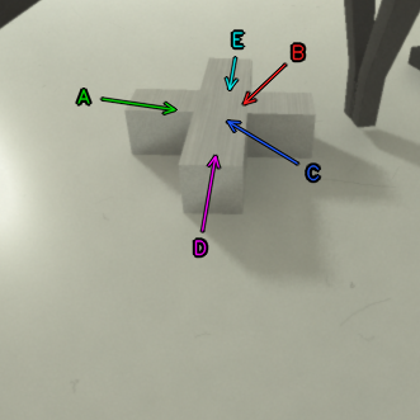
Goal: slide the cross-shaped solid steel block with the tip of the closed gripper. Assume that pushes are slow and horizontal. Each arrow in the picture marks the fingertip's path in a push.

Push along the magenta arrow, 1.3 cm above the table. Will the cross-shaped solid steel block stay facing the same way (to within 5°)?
Yes.
